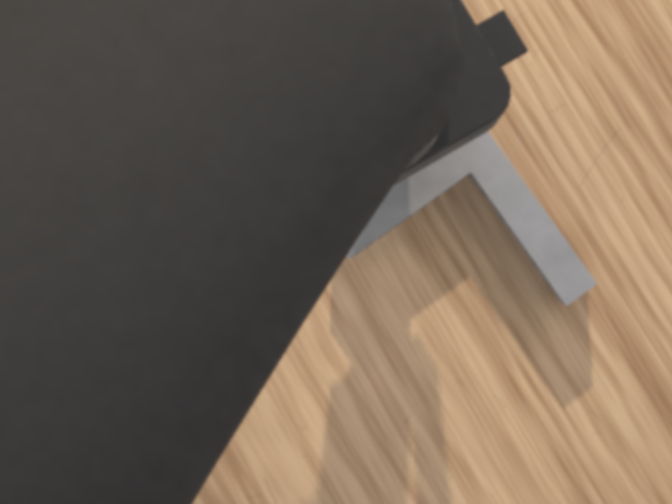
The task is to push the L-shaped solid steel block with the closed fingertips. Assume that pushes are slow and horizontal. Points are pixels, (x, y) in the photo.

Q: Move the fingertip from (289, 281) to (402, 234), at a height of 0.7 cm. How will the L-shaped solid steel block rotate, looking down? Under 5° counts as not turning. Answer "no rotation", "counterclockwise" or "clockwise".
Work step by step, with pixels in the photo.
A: In the photo, it goes mostly right.
The center of mass is at (468, 207).
The push's line passes through the center of mass.
Pushing right, through the center of mass, slides it with almost no turn.
Answer: no rotation
